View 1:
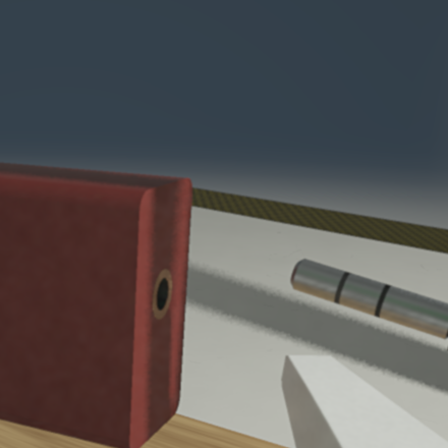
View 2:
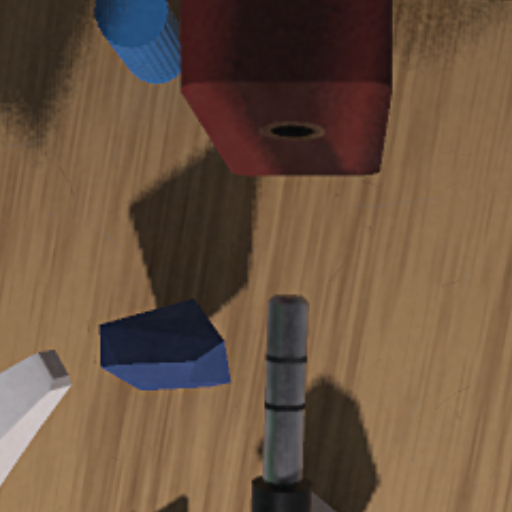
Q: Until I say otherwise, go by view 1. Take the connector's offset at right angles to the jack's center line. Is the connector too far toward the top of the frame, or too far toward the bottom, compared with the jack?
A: Too far toward the top
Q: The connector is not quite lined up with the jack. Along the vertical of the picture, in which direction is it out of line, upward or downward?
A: Upward
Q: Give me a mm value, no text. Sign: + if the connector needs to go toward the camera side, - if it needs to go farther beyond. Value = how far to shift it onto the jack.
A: -2
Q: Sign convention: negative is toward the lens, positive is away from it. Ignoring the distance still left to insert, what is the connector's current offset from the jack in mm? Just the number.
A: -2
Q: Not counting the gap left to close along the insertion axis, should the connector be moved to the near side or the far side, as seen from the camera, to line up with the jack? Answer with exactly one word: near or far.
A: far
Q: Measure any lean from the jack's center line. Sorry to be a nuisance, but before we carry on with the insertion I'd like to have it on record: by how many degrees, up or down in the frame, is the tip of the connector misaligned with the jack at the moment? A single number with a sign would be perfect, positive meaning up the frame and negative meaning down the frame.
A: +11°
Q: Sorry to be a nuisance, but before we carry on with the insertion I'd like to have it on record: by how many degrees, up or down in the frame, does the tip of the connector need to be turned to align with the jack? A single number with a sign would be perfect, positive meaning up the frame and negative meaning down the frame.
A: -11°
